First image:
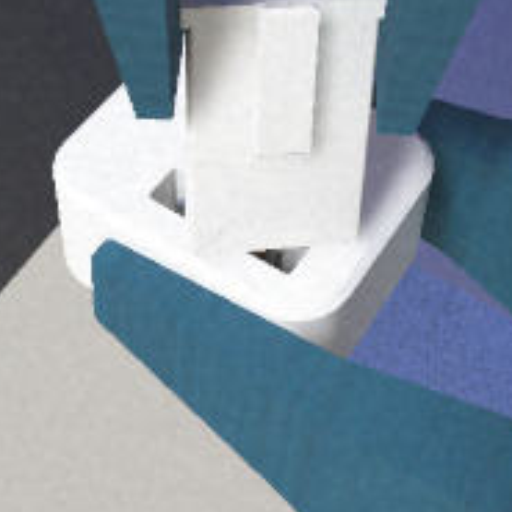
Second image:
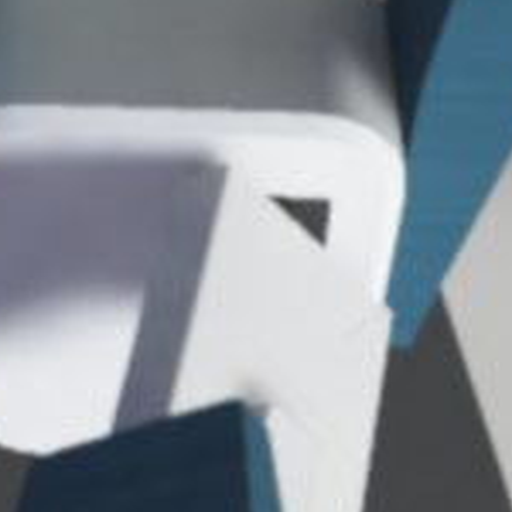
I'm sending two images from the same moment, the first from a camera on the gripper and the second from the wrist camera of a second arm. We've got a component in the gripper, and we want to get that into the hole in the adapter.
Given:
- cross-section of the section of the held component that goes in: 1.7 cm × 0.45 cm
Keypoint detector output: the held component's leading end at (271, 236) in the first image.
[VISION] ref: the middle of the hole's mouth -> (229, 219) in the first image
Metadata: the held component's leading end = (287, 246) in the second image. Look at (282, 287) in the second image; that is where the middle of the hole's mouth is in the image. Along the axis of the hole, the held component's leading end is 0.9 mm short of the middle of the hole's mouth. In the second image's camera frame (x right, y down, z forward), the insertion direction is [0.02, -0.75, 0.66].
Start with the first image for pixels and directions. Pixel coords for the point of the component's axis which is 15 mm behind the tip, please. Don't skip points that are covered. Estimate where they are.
(277, 115)
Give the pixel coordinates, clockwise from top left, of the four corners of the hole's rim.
(174, 166), (314, 242), (289, 276), (146, 197)
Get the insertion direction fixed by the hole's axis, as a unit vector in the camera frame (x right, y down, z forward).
[-0.05, 0.69, 0.72]
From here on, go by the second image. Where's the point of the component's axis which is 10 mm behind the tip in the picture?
(258, 385)
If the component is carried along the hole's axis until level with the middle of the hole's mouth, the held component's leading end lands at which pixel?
(286, 236)
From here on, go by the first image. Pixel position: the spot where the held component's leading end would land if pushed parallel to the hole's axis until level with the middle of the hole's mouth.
(271, 240)
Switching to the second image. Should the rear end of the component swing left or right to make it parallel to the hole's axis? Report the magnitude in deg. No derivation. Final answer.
12° right
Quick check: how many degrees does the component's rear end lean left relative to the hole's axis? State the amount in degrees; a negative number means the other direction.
12
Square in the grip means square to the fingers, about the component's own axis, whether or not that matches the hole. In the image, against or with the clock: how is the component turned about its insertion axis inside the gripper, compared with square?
against the clock
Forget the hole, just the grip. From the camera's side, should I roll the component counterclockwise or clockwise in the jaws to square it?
clockwise
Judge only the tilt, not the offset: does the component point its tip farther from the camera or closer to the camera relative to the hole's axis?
closer
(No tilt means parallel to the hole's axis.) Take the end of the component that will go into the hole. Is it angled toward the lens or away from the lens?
Toward the lens
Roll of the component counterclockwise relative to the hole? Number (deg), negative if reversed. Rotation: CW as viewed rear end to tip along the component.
41
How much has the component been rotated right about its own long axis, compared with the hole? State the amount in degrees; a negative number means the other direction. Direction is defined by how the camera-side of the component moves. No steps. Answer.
-41
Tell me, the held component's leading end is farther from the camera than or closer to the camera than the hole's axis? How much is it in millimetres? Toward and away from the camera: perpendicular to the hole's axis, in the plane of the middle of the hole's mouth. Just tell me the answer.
4.9 mm closer
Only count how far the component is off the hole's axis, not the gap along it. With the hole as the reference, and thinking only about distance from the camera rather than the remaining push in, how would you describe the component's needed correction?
Further from the camera
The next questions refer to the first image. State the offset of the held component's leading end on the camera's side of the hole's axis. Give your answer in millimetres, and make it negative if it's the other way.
2.5
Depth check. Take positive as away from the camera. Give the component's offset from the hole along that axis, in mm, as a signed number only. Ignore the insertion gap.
-2.5
